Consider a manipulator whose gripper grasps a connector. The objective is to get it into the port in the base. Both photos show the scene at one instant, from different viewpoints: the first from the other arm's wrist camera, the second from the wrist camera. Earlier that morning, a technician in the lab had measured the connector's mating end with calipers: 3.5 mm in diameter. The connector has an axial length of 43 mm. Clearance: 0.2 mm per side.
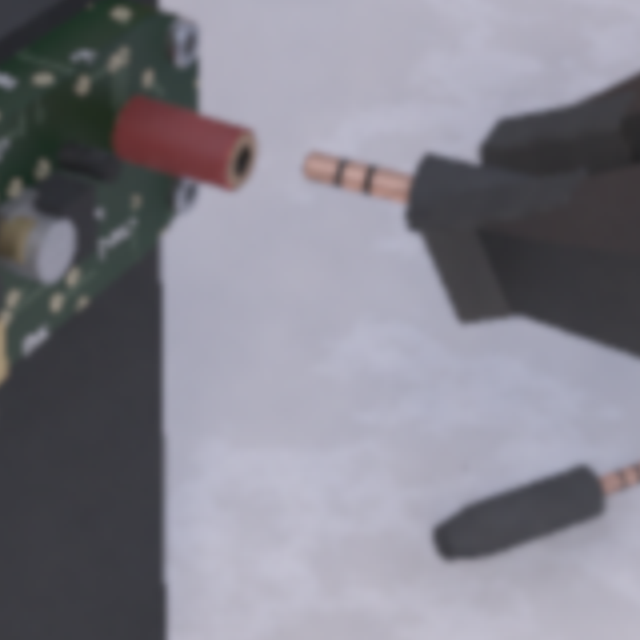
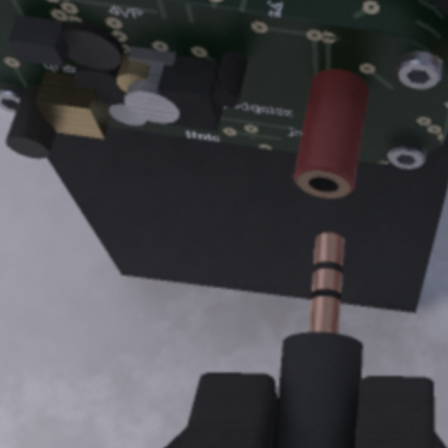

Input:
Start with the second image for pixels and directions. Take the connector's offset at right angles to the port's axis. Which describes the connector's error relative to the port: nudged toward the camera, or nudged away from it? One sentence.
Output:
It's nudged toward the camera.
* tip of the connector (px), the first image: [306, 164]
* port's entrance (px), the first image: [242, 160]
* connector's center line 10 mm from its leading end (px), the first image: [387, 184]
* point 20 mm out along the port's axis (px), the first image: [397, 206]
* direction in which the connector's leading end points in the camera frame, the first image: [-0.92, -0.25, 0.29]
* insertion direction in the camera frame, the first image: [-0.89, -0.29, 0.36]
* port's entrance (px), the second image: [323, 184]
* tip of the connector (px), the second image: [330, 235]
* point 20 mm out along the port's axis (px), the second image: [298, 332]
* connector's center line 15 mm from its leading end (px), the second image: [322, 352]
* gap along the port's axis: 7.3 mm
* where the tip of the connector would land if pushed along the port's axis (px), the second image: [338, 183]
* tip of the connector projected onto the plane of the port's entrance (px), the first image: [251, 148]
